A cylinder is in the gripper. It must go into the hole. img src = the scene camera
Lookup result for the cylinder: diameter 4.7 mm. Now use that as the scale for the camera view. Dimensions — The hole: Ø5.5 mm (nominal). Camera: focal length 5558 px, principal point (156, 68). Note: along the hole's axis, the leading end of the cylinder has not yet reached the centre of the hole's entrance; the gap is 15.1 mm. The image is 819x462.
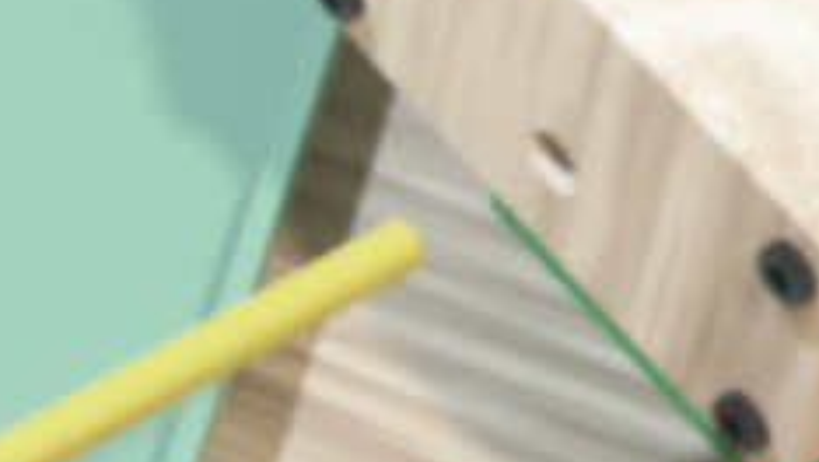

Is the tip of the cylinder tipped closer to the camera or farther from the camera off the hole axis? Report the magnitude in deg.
Farther, 2°

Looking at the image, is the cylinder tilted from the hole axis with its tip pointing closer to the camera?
No
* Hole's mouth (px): (553, 162)
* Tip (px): (409, 242)
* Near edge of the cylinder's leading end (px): (418, 237)
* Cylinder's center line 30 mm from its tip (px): (114, 403)
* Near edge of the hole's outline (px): (565, 154)
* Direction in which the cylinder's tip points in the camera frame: [0.80, -0.41, 0.43]
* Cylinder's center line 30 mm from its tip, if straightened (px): (120, 424)
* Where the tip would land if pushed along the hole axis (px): (549, 154)
